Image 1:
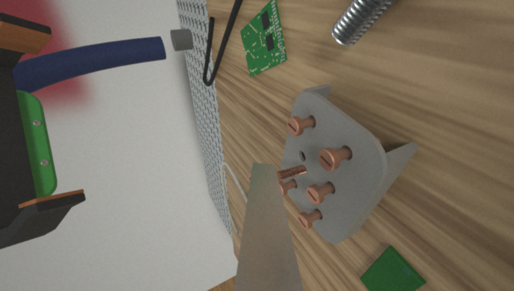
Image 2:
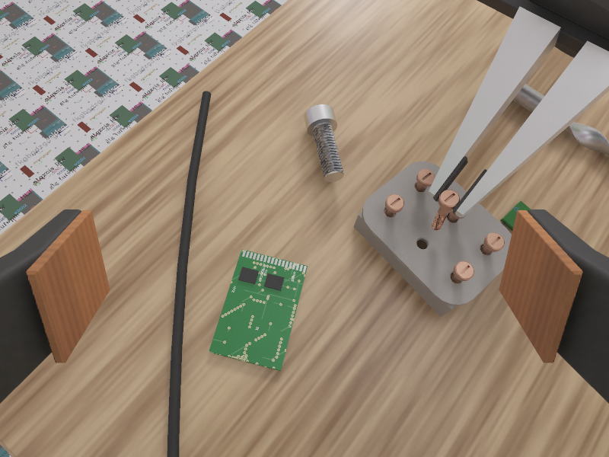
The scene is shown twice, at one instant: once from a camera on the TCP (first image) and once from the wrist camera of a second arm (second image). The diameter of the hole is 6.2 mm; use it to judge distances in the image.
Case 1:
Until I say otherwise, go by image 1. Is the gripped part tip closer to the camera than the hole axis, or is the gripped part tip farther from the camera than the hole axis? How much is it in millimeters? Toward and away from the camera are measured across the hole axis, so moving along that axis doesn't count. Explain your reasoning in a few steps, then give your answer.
Image 1: leading end at (304, 169), hole at (301, 156)
Image 2: leading end at (436, 226), hole at (422, 243)
Let g be the gap along the axis, d the offset away from image 1's camera, and s the offset downward in image 1
s ≈ 7.0 mm
In image 1 it looks 1.0 mm out along the axis: 0.84 g + 0.54 d - 0.02 s = 1.0
In image 2 it looks 11.1 mm out along the axis: 0.47 g - 0.62 d + 0.63 s = 11.1
Solving: g = 5.6 mm, d = -6.6 mm
Answer: closer, 6.6 mm
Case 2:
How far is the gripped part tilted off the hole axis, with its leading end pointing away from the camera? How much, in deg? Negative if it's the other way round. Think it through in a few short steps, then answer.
Leading end at (304, 169)
10 mm back along its center line: (288, 173)
If it were straight, that would be at (288, 175)
The difference has a component of 0.5 px closer to the camera
At about 0.93 px/mm, that's 0.5 / 0.93 = 0.5 mm
Its rear end leans asin(0.5 / 10) = 3° that way, so its leading end points farther from the camera
Answer: 3
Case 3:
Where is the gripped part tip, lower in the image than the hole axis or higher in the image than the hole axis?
lower
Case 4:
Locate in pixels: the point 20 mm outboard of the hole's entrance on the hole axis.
(271, 167)
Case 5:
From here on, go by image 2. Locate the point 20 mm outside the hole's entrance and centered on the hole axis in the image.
(434, 228)
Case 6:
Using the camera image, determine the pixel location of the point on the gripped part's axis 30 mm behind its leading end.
(449, 197)
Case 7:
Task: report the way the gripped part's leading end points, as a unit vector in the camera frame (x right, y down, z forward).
[0.03, 0.44, 0.90]
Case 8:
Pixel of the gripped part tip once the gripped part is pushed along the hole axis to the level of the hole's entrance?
(432, 230)
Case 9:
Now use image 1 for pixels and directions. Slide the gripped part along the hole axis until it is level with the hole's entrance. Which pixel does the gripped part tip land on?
(312, 165)
